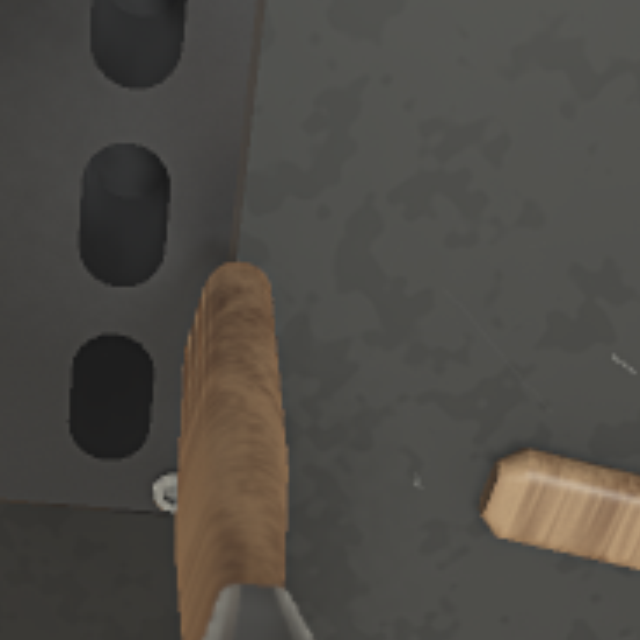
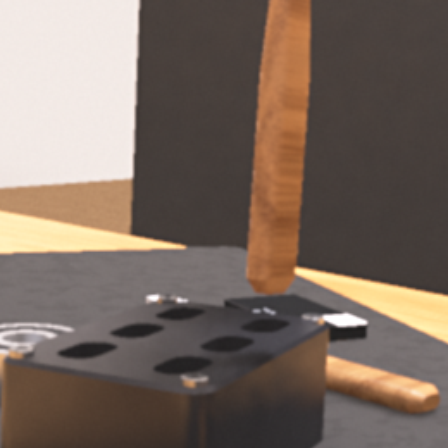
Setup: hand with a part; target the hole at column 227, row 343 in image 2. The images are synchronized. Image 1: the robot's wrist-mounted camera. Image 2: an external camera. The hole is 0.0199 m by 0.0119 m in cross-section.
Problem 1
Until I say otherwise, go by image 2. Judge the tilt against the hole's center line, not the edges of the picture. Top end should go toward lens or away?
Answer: toward

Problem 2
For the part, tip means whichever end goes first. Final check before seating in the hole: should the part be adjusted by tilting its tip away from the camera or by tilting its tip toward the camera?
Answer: It should be adjusted by tilting its tip 5° away from the camera.

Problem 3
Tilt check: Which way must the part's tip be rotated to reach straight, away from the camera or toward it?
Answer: The tip must be rotated 5° away from the camera.

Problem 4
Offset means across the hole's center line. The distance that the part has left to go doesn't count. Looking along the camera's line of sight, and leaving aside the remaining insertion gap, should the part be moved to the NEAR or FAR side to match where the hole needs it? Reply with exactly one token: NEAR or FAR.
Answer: FAR

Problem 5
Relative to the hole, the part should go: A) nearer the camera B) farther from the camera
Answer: B

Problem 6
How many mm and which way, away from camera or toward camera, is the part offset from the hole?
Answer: 10.6 mm toward the camera.

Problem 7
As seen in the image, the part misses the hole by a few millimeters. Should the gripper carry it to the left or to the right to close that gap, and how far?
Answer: To the left, 11.0 mm

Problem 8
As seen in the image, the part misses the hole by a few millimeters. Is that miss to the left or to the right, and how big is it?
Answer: To the right, 11.0 mm
